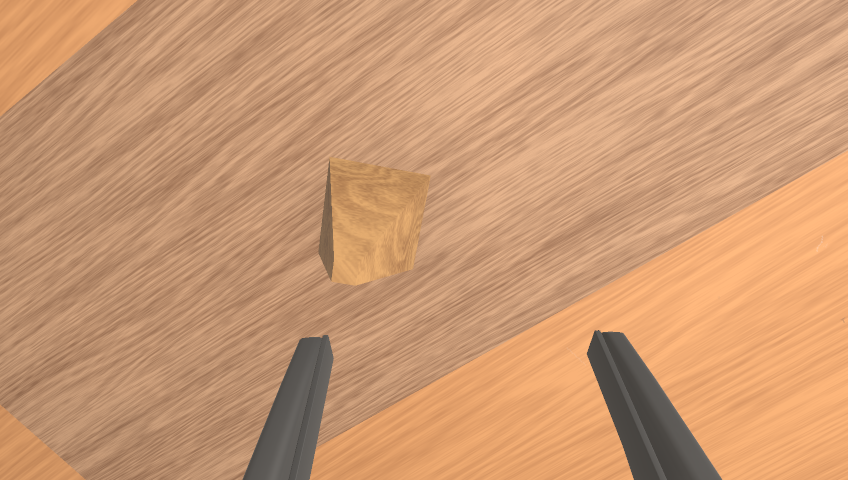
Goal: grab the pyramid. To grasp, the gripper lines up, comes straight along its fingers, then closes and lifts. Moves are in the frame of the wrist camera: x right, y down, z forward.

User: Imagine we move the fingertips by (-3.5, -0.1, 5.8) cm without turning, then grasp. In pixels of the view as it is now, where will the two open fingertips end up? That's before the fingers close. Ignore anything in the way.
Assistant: (280, 311) and (457, 308)

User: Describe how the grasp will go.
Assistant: The fingers miss it, and close on air.
